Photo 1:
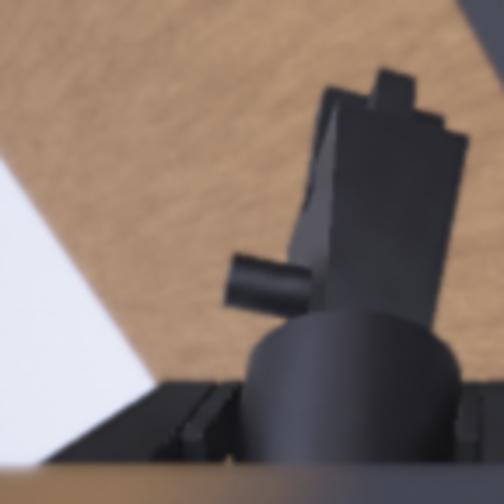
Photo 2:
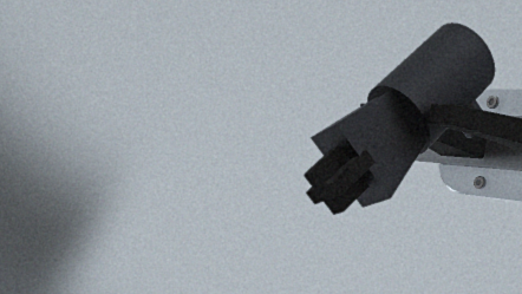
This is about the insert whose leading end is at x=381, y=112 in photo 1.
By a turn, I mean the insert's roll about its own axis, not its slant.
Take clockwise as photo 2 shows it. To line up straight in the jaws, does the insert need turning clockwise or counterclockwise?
Clockwise
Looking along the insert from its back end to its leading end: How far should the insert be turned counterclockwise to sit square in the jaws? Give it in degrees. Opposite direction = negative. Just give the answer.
+20
